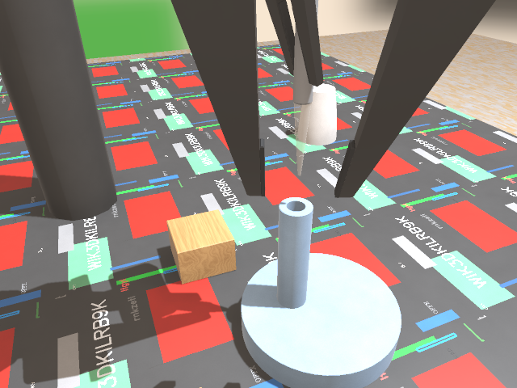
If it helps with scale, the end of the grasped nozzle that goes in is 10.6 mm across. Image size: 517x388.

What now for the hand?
Shift the grasped nozzle 1.1 mm left and 2.7 mm closer to the camera. Then push it straight in.
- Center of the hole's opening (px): [296, 206]
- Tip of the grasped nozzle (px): [299, 174]
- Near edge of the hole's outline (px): [295, 211]
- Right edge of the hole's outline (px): [305, 206]
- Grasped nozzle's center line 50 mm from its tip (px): [302, 101]
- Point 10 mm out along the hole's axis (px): [296, 193]
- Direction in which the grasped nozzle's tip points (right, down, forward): [0.01, 0.85, 0.53]
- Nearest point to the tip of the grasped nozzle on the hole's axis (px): [297, 176]
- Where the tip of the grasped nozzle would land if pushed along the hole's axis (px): [297, 204]
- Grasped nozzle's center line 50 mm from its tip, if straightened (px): [303, 101]
